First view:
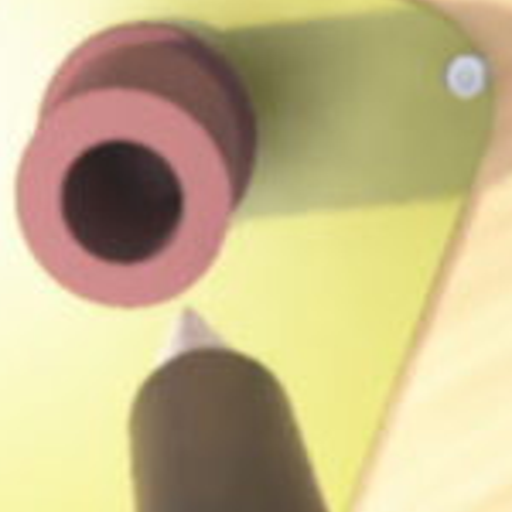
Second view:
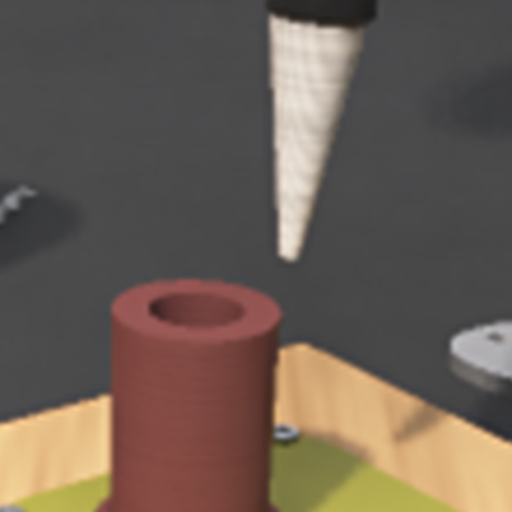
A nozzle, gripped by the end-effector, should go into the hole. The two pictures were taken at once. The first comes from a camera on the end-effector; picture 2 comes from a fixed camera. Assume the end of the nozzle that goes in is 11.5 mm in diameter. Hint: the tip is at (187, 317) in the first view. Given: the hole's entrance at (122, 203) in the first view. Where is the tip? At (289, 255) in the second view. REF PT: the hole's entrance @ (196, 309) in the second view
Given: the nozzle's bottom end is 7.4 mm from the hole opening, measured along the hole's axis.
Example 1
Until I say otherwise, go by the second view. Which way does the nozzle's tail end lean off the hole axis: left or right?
right
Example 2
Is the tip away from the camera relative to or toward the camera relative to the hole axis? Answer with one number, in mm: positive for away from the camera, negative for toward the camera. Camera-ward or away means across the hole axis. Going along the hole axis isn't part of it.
+0.8
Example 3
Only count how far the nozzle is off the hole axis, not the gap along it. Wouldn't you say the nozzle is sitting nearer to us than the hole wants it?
No
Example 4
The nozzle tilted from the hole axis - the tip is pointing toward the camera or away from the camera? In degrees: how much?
toward, 6°
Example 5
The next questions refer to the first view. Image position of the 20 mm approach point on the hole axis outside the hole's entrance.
(100, 257)
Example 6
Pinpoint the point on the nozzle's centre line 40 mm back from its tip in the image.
(222, 480)
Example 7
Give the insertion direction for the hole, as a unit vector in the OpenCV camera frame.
[-0.01, -0.48, 0.88]
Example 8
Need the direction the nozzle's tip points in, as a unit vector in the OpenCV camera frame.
[-0.13, -0.48, 0.87]
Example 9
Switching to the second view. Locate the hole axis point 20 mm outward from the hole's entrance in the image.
(203, 152)
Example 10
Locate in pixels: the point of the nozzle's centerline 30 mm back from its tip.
(320, 6)
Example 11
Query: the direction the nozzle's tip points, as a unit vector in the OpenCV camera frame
[-0.11, 0.91, 0.39]
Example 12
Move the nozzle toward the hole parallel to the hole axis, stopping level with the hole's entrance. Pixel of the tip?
(285, 311)
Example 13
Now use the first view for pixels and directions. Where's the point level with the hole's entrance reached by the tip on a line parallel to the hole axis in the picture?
(191, 295)
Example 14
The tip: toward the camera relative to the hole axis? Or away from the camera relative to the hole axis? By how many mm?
away, 6.7 mm
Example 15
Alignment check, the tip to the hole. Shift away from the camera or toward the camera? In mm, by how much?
toward, 6.7 mm
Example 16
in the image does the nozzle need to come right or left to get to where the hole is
left
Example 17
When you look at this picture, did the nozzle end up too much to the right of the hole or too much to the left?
right
